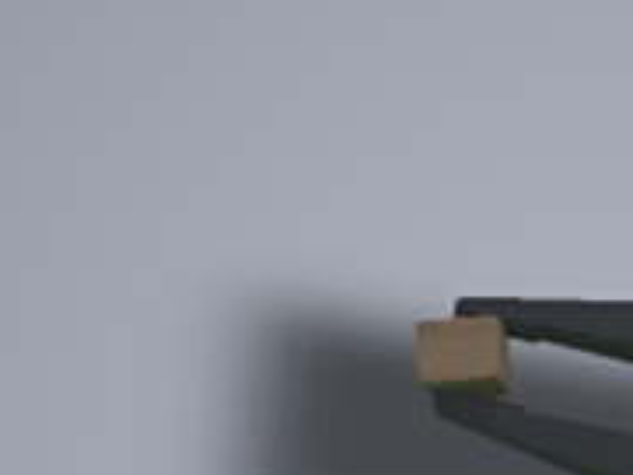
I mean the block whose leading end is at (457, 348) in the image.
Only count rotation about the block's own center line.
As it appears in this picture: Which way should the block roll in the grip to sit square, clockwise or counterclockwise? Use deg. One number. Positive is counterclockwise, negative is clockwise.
-14
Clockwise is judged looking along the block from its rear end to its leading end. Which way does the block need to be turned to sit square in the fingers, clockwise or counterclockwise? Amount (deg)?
14 degrees counterclockwise
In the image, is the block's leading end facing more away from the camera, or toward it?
Toward
